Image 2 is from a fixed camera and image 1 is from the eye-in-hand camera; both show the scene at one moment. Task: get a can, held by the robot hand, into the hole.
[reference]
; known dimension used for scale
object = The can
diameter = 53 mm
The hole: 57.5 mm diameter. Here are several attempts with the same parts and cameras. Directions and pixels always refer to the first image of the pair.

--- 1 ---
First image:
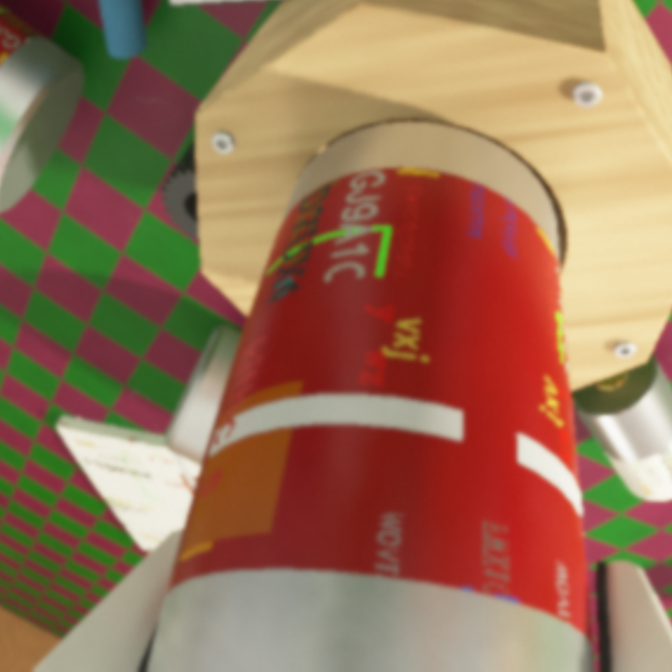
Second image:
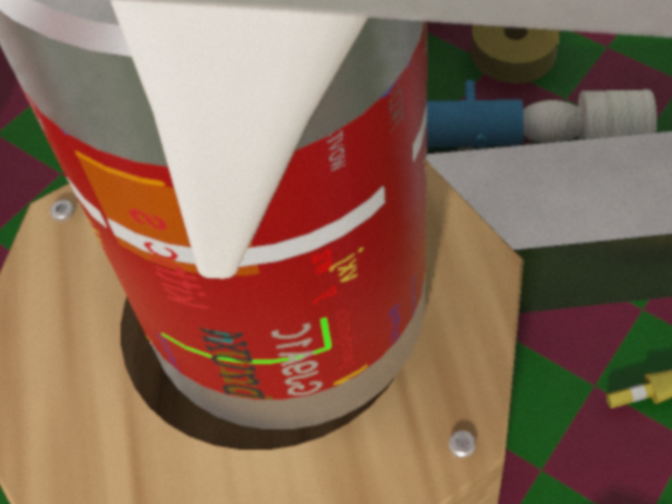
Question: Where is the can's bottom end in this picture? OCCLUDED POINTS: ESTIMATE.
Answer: (421, 231)

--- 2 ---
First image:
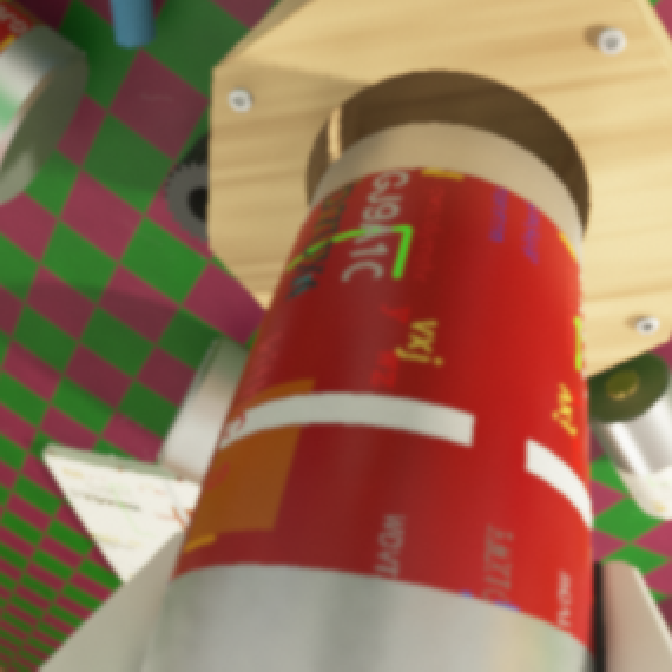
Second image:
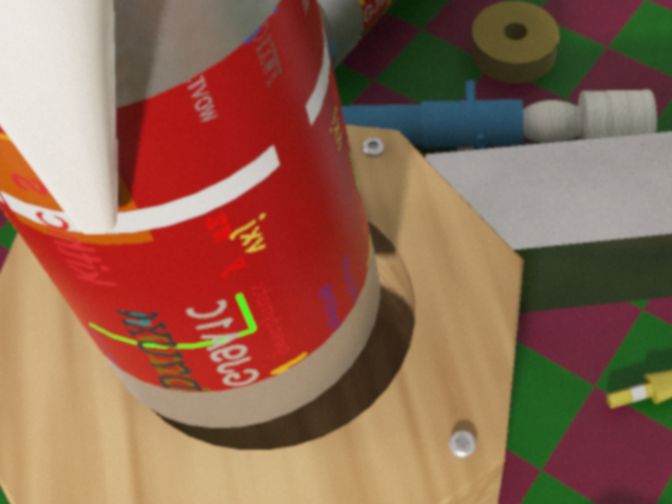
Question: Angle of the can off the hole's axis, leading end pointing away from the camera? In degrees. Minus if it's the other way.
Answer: -5
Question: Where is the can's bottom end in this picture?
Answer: (446, 233)

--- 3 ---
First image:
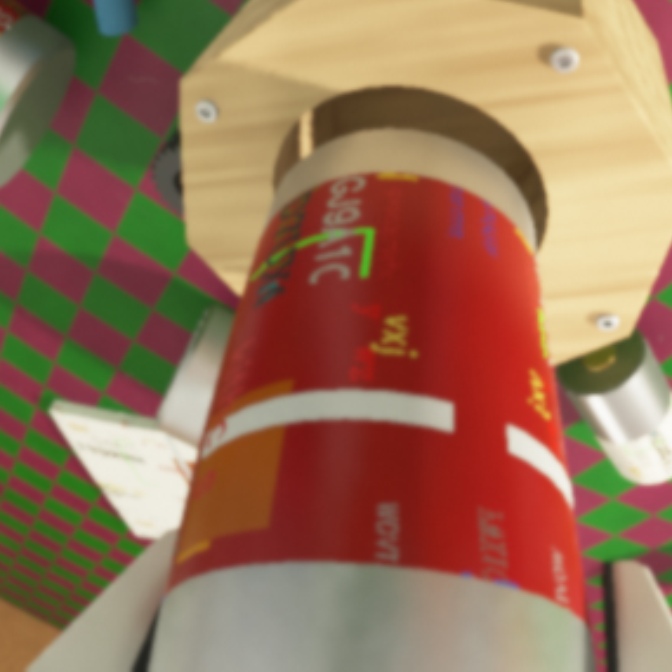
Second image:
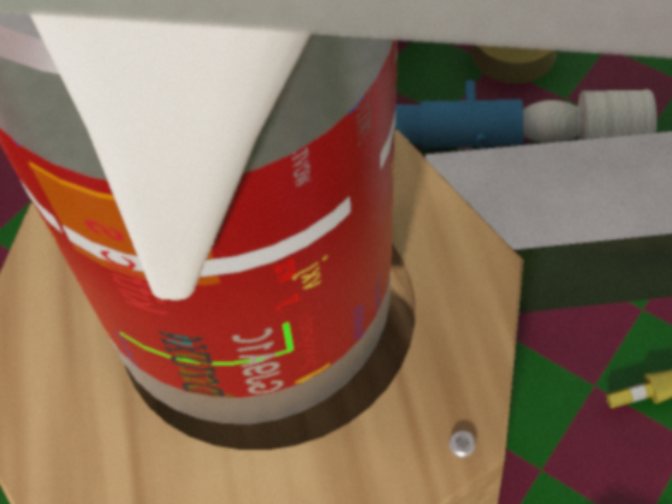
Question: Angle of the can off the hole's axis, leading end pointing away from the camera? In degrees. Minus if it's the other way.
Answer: 3
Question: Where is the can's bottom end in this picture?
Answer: (400, 239)

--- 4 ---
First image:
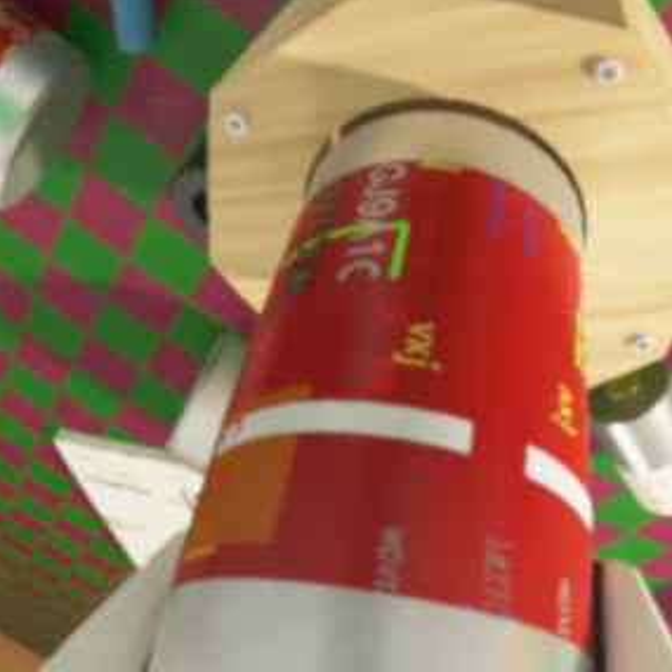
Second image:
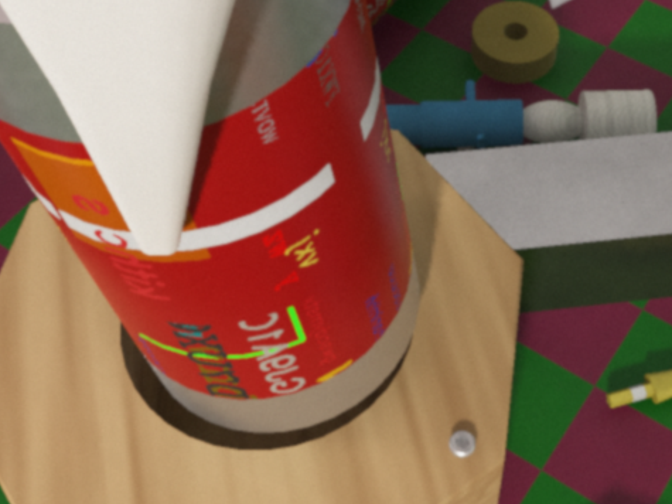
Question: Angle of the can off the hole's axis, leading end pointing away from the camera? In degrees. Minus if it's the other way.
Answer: -5
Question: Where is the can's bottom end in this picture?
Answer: (444, 220)

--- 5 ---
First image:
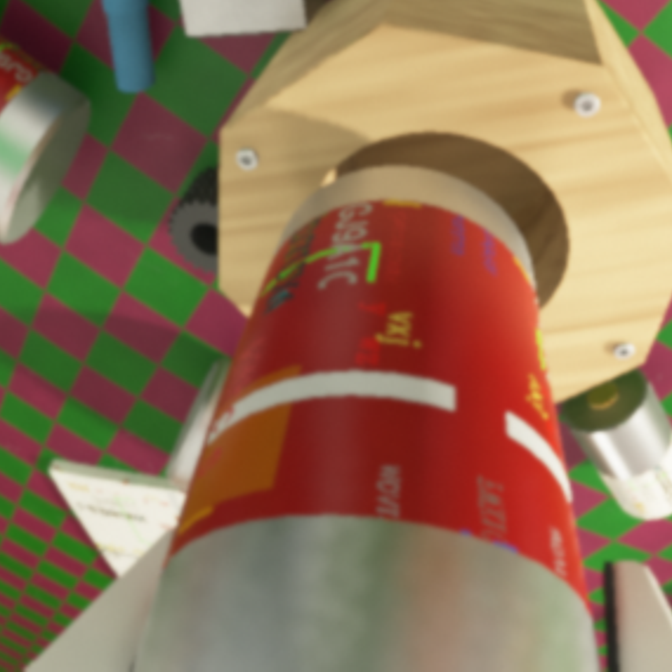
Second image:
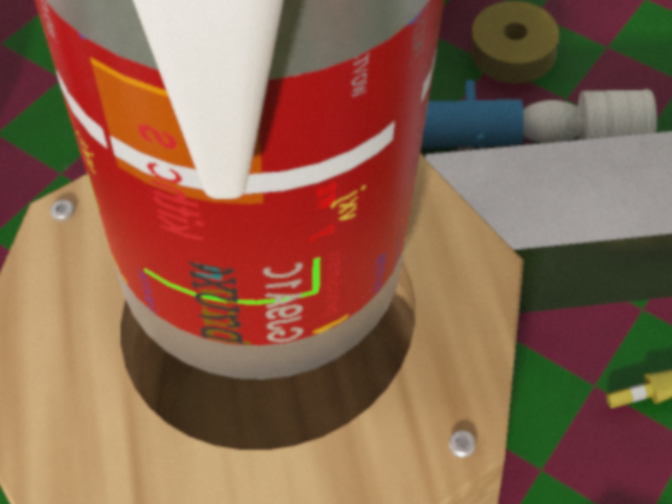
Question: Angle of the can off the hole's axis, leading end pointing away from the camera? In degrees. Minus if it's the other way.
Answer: 6
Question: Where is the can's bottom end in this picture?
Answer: (403, 278)

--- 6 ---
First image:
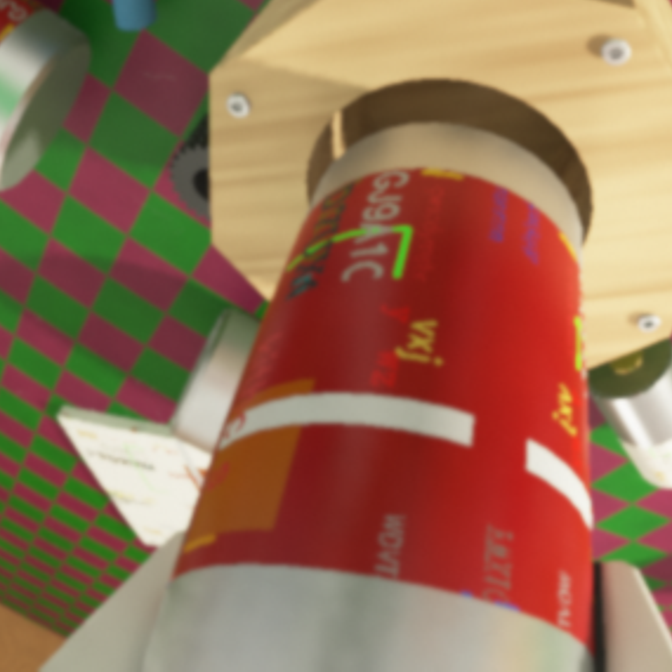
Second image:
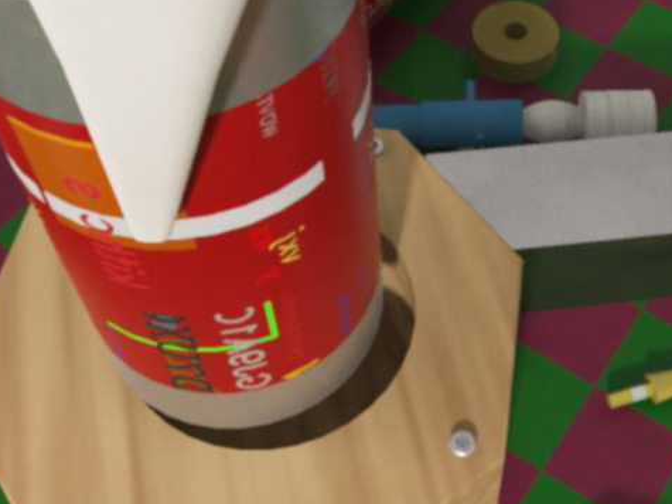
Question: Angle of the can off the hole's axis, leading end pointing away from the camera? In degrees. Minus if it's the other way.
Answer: 0
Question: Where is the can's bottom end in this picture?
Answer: (446, 233)
